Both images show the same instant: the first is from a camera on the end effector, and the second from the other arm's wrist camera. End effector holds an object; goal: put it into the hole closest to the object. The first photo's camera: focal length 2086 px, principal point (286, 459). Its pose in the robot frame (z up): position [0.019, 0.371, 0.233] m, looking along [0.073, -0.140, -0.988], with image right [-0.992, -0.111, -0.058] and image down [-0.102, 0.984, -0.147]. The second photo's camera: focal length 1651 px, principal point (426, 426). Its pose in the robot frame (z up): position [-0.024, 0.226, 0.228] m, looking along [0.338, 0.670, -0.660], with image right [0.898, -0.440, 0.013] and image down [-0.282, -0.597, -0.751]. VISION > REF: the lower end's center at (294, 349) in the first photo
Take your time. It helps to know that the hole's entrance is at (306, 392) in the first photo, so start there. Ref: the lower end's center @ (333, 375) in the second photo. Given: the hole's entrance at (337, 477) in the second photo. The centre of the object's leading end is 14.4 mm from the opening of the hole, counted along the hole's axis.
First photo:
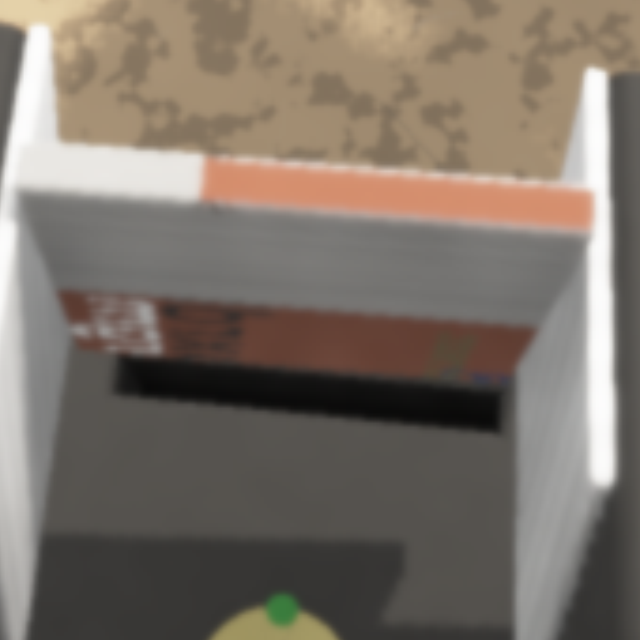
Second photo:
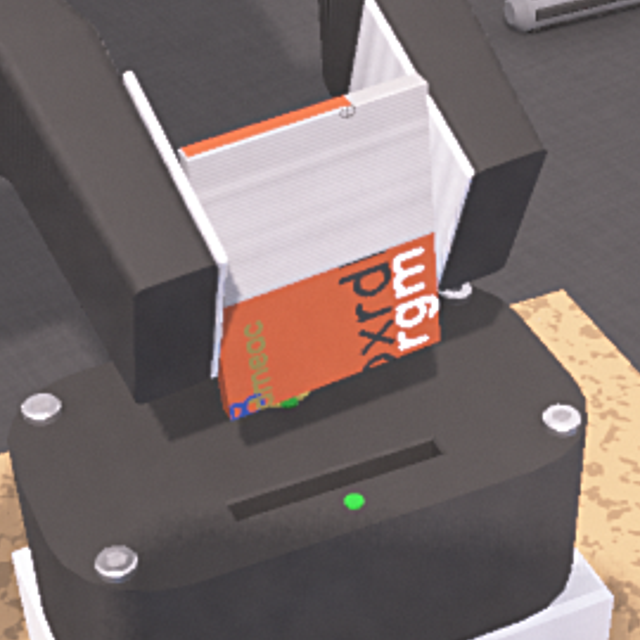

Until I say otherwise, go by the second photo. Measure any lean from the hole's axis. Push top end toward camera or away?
away
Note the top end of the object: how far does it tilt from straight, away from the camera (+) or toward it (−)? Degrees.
-2°
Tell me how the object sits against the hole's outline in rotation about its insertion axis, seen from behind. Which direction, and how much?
Counterclockwise, 2 degrees
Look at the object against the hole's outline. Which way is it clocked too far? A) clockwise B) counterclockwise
B
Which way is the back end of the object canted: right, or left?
It's canted left.
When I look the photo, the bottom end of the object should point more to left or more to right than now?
left
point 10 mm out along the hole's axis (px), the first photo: (298, 362)
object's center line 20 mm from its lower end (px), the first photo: (301, 259)
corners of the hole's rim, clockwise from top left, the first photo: (116, 352), (504, 391), (500, 433), (111, 394)
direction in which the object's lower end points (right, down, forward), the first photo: [-0.01, 0.16, 0.99]
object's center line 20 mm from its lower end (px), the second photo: (316, 220)
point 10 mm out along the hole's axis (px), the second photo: (335, 408)
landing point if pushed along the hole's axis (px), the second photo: (336, 476)
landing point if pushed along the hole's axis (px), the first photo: (306, 394)
